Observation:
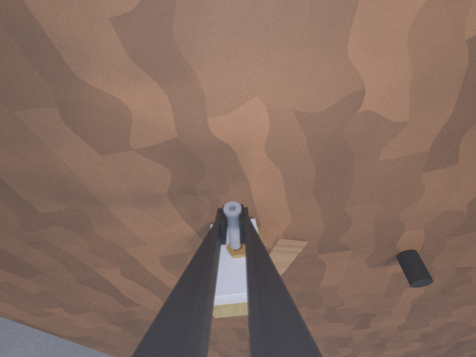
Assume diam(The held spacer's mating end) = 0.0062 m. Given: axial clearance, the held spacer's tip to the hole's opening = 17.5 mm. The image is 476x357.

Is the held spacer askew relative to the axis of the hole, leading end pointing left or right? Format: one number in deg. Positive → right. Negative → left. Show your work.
Leading end at (235, 244)
30 mm back along its center line: (232, 211)
If it were straight, that would be at (223, 212)
The difference has a component of 9.2 px right
At about 2.13 px/mm, that's 9.2 / 2.13 = 4.3 mm
Its back end leans asin(4.3 / 30) = 8° that way, so its leading end points left
=> -8

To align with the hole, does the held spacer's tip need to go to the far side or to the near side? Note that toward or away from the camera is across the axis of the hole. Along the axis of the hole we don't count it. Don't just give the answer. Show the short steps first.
Leading end at (235, 244), hole at (237, 246)
Gap along the axis ≈ 17.5 mm
Pushed straight in, it lands at (240, 259)
Its miss has a component of 13.5 px to the near side
Scale that way ≈ 1.47 px/mm
Offset = 13.5 / 1.47 = 9.2 mm
=> Far side
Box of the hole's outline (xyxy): [231, 241, 242, 251]
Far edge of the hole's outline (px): (235, 241)
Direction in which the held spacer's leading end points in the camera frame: [0.04, 0.70, 0.71]
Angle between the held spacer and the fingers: 60°
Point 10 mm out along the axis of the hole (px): (234, 237)
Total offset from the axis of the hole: 9.2 mm
